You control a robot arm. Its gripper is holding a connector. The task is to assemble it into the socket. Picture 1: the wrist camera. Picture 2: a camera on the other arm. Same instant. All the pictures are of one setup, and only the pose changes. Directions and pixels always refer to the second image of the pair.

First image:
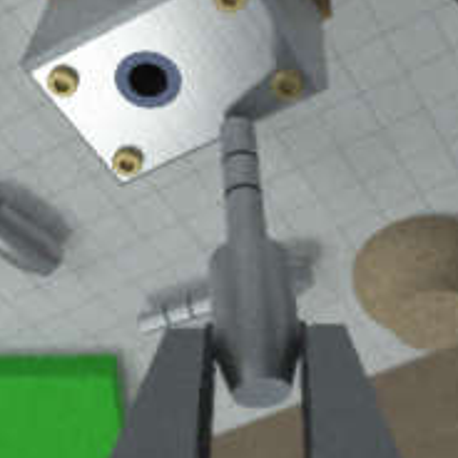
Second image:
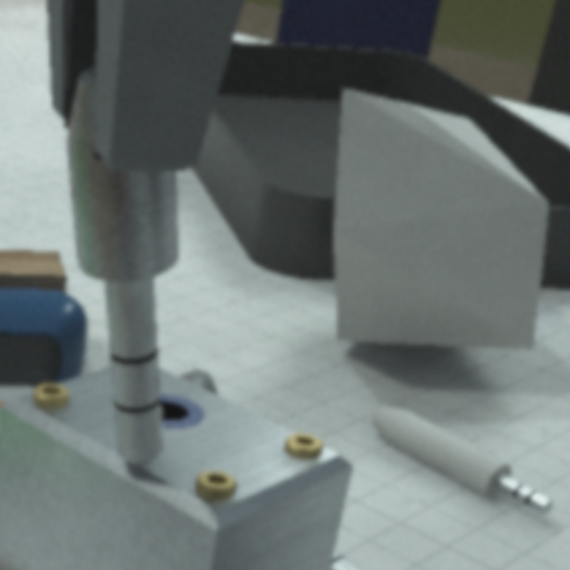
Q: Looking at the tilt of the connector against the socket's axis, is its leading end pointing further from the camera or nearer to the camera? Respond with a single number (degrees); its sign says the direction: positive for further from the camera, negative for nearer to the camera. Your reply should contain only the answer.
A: +8

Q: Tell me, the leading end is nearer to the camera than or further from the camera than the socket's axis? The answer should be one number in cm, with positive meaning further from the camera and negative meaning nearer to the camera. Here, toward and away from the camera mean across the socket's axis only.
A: -1.7
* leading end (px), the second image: (140, 455)
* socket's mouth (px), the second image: (166, 411)

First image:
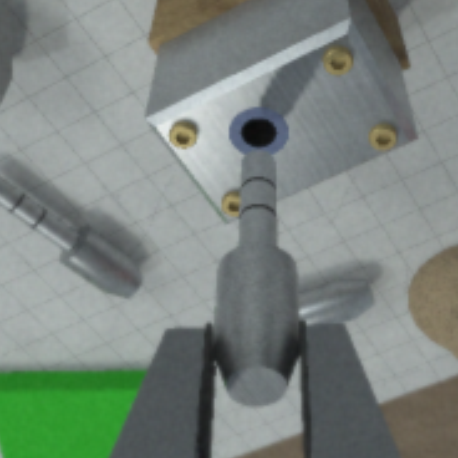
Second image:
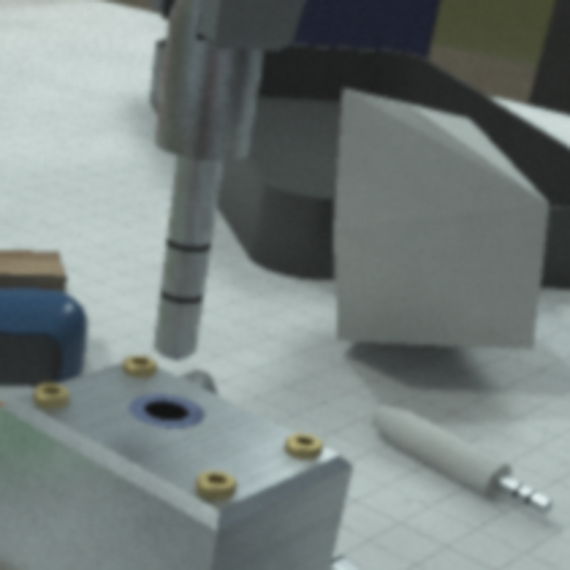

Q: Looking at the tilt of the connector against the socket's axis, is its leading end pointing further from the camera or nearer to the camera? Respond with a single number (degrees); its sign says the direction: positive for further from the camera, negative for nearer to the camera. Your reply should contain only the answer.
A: 0

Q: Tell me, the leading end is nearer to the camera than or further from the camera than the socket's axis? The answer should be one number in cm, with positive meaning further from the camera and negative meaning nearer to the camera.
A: 0.0
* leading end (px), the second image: (174, 354)
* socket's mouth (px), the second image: (166, 411)

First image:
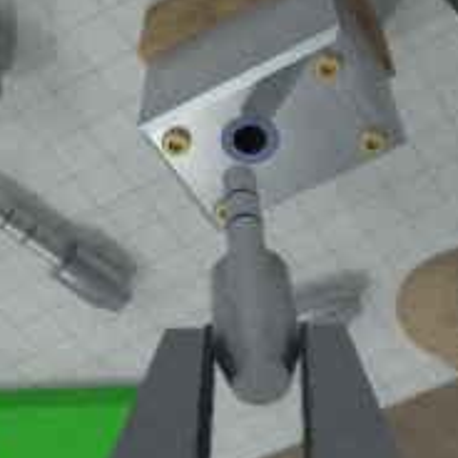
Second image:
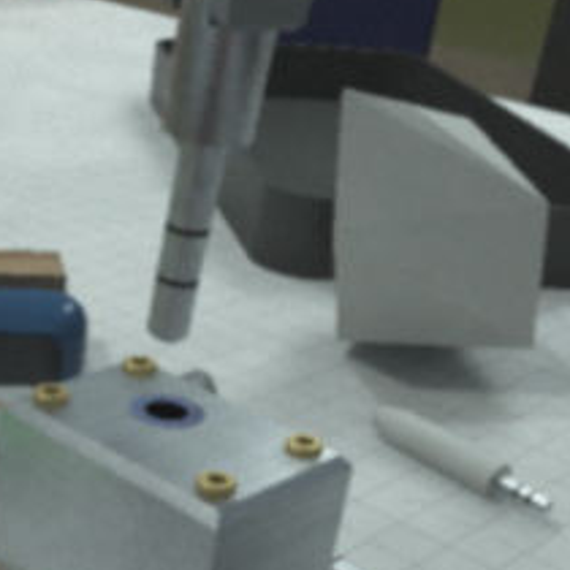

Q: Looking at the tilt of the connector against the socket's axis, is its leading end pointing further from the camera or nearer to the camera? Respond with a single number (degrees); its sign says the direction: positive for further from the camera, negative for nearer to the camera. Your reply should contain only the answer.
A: +2

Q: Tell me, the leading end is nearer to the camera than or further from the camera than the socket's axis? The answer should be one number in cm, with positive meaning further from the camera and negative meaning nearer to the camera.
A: +0.2
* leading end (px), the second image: (166, 336)
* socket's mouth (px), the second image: (166, 411)

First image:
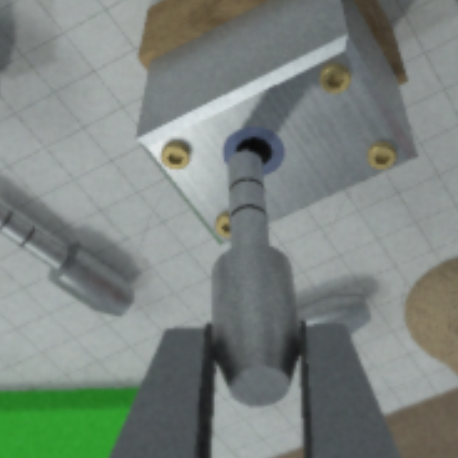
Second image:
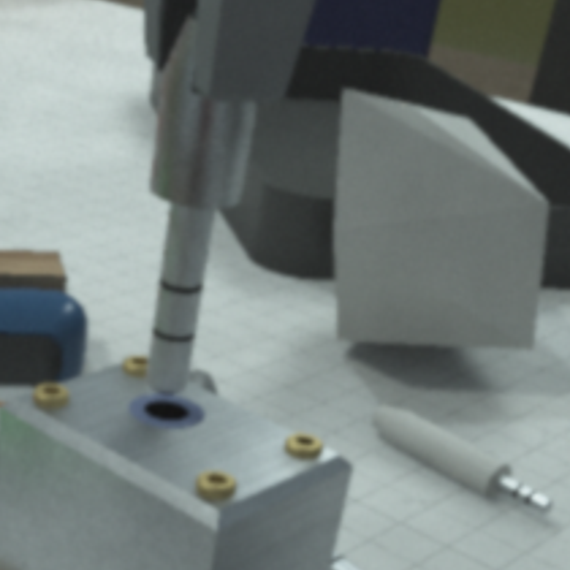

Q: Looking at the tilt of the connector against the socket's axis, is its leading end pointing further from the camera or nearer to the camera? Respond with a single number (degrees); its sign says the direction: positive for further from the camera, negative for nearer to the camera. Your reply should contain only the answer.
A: +2

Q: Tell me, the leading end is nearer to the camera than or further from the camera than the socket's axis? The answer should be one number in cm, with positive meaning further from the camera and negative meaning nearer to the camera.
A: +0.2
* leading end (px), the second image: (165, 387)
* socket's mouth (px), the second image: (166, 411)
